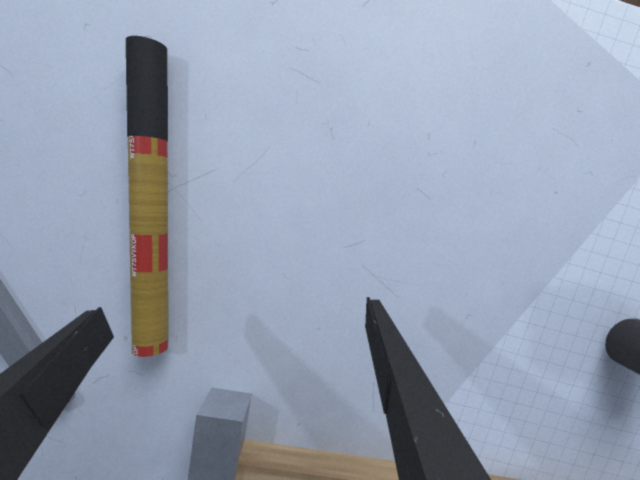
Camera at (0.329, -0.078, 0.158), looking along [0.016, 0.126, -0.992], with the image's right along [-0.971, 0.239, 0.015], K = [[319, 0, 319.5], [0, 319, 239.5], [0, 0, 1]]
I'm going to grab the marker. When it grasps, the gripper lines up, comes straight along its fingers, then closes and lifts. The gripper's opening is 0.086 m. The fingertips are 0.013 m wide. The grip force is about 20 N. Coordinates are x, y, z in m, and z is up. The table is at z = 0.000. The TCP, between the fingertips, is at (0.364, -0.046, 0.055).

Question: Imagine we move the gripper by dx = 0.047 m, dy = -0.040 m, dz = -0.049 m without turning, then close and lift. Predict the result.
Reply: It's held firmly, and lifts cleanly.

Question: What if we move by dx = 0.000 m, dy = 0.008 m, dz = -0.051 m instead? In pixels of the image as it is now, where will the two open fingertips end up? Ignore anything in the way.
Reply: (180, 296) and (352, 290)

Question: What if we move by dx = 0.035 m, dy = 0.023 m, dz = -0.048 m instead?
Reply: (118, 344) and (292, 337)

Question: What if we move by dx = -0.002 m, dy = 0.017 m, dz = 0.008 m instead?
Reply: (114, 381) and (387, 370)

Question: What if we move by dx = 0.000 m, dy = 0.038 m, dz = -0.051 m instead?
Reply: (197, 353) and (366, 347)
